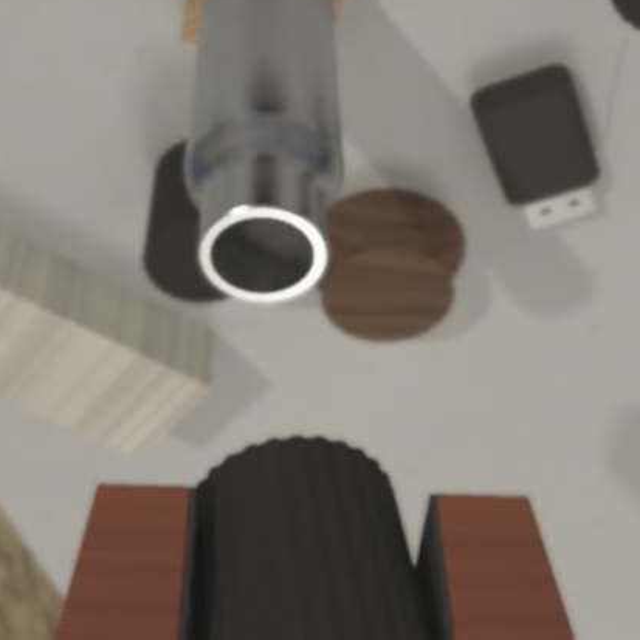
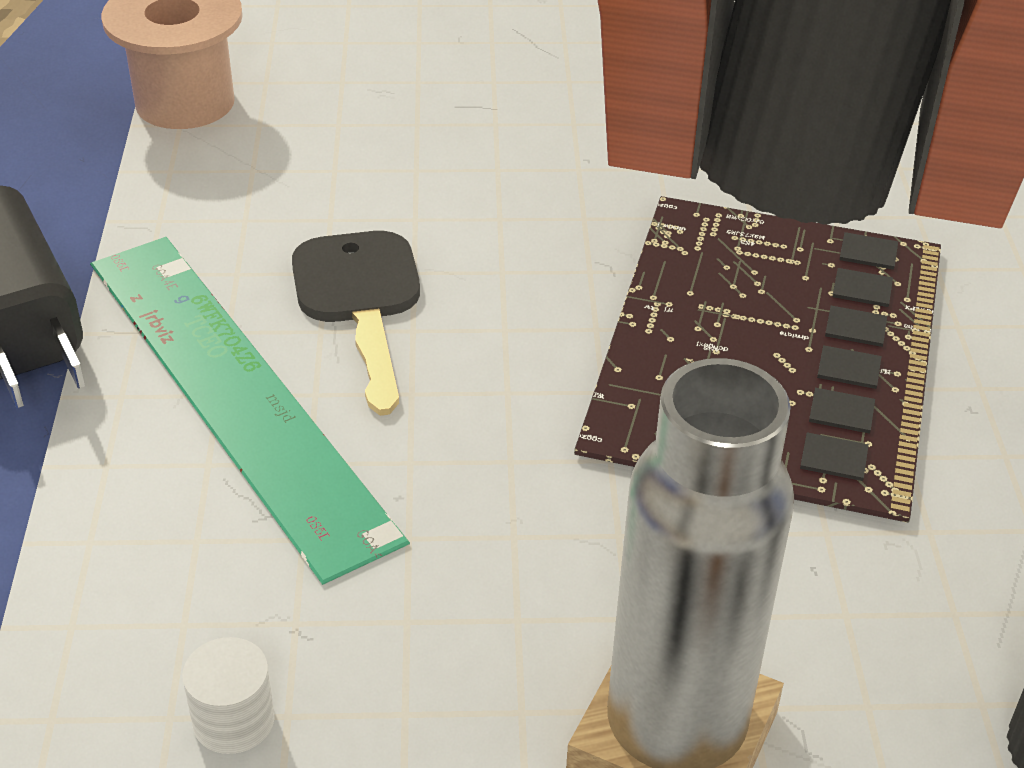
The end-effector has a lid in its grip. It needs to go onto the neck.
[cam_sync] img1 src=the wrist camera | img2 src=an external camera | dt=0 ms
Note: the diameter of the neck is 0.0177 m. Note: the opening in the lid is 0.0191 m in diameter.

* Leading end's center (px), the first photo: (291, 510)
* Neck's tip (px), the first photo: (262, 256)
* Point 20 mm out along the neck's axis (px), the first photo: (260, 365)
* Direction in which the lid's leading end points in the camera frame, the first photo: [-0.09, -0.55, 0.83]
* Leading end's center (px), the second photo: (791, 171)
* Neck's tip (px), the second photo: (725, 399)
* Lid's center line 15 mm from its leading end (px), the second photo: (826, 56)
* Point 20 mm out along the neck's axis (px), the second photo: (742, 286)
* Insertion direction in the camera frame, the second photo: [-0.02, 0.73, 0.68]
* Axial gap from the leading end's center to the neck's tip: 39.9 mm
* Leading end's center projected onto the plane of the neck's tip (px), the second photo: (750, 413)
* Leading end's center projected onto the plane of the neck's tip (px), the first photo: (289, 266)
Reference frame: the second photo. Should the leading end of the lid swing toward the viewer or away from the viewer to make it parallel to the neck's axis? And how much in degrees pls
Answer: 7 degrees away
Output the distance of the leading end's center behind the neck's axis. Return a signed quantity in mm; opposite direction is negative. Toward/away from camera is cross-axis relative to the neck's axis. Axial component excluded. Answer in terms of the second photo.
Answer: -1.9
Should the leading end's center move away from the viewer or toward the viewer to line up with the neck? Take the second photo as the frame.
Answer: Away
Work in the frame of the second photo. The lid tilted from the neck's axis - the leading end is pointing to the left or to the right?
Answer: Left
